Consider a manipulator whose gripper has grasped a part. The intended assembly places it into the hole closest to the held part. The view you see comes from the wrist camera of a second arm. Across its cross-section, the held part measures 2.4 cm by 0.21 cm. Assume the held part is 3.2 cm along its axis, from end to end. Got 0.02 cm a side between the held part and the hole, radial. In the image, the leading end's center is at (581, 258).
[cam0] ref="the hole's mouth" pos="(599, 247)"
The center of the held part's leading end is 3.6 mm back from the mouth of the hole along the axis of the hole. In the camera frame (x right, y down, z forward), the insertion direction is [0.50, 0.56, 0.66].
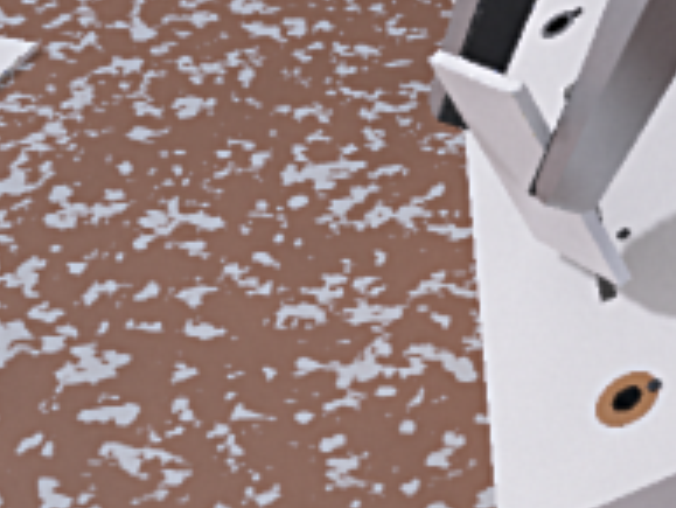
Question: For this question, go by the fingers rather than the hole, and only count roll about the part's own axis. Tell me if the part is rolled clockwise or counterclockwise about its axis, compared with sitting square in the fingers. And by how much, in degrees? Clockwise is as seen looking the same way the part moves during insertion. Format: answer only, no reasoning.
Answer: Counterclockwise, 4°

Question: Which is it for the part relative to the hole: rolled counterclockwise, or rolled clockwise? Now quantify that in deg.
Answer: Counterclockwise, 30°

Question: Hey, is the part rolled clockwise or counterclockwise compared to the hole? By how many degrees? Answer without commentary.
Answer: Counterclockwise, 30°

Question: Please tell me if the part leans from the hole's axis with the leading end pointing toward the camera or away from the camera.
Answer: Toward

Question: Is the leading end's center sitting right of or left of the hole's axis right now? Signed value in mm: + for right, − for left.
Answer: -3

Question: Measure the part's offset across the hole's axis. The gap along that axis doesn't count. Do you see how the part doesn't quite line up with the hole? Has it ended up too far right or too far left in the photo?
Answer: It's ended up too far left.

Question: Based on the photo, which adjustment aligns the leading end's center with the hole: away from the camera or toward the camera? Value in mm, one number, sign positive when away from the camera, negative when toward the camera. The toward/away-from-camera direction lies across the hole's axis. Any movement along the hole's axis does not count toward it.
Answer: 5

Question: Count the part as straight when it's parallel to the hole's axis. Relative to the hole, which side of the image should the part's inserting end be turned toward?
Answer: Right

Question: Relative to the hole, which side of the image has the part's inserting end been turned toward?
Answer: Left

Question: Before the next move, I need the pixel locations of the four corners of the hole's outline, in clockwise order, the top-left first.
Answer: (583, 202), (597, 195), (616, 296), (601, 303)

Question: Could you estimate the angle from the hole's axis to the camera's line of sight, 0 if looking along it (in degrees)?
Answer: 55°

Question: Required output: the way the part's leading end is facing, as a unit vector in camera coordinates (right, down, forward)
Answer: [0.47, 0.63, 0.62]

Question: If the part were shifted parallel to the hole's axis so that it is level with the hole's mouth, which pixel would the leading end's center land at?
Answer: (593, 275)

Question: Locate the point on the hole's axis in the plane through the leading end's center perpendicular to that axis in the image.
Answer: (587, 230)
